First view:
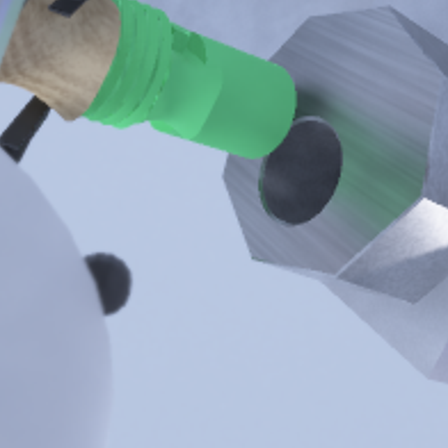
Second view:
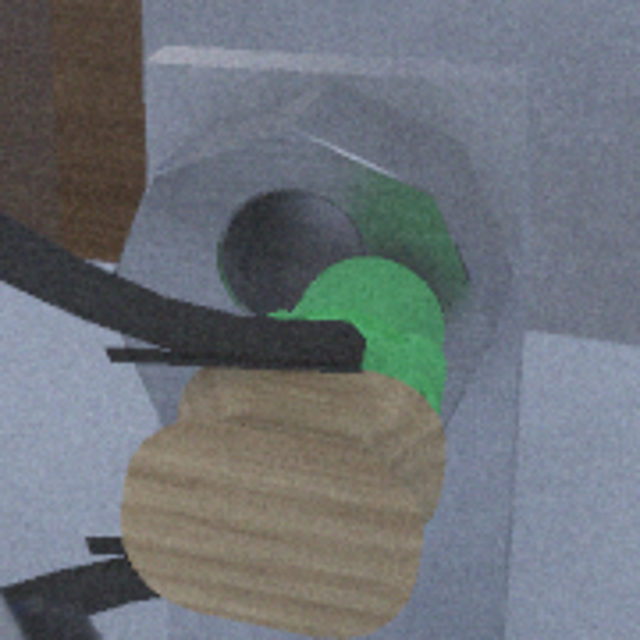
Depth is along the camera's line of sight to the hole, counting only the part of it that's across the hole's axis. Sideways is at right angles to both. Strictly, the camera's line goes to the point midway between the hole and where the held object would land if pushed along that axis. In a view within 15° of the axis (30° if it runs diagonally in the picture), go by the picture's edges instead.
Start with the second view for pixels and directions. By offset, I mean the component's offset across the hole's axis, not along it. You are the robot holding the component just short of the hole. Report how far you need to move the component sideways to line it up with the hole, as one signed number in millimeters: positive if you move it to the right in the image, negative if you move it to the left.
-18 mm
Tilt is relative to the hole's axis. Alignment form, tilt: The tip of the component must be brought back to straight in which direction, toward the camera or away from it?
The tip must be brought back 6° toward the camera.
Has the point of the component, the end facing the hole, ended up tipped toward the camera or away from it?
Away from it
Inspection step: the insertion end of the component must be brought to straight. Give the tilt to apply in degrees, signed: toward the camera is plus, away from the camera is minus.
6°
